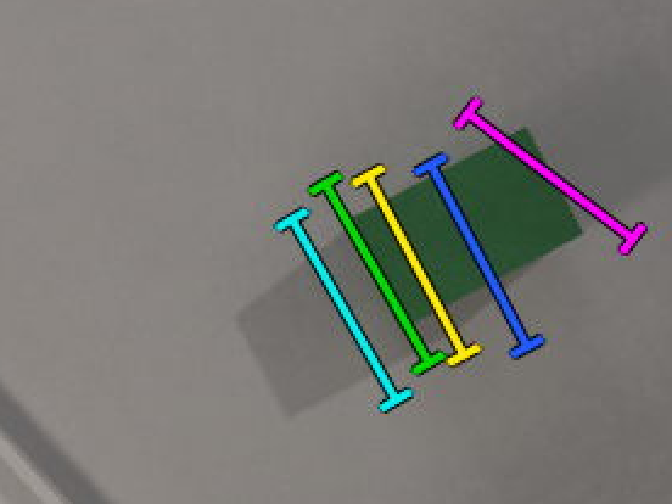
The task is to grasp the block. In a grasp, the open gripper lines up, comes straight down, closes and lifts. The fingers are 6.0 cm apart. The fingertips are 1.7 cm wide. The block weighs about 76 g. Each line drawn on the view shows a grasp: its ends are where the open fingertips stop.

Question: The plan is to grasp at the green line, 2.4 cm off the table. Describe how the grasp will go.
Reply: It's held firmly, and lifts cleanly.
